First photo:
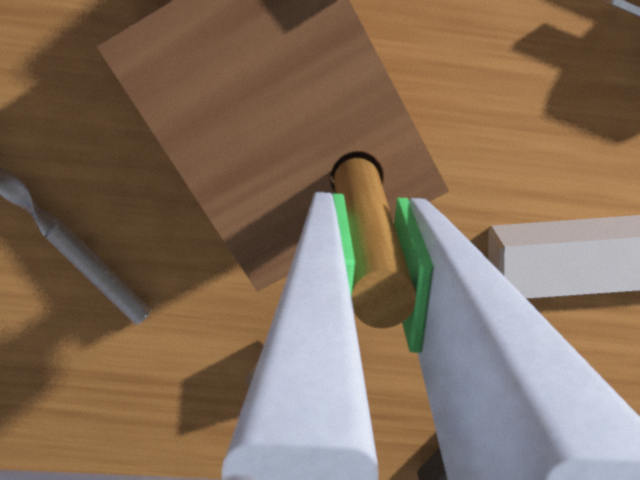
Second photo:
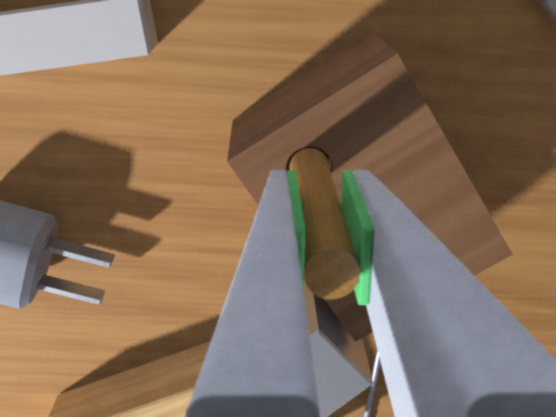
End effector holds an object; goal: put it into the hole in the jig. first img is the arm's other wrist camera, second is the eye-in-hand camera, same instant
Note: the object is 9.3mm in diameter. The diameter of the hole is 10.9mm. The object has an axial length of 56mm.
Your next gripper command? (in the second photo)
It's lined up and straight, so push it straight in.
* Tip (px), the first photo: (356, 180)
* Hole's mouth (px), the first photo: (356, 177)
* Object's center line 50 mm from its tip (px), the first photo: (379, 282)
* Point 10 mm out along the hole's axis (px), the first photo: (360, 192)
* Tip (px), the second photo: (309, 166)
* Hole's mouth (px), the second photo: (309, 168)
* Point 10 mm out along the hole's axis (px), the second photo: (312, 182)
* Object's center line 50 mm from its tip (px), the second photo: (328, 258)
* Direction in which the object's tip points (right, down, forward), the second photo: [-0.03, -0.37, 0.93]
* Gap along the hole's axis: 0.2 mm
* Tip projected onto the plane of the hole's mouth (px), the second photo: (309, 166)
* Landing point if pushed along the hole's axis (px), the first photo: (356, 179)
